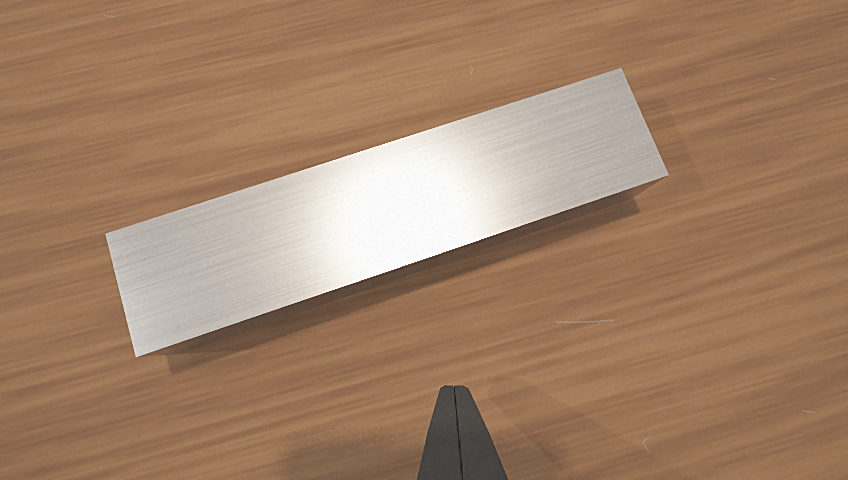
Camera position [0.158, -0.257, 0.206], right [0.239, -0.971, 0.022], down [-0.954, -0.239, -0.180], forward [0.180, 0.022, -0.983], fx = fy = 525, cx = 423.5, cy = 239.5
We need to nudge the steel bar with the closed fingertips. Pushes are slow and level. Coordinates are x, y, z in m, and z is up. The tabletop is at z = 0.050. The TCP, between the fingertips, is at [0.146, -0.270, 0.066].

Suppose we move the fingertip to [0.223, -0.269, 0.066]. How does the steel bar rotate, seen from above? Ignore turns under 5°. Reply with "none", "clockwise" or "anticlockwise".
anticlockwise
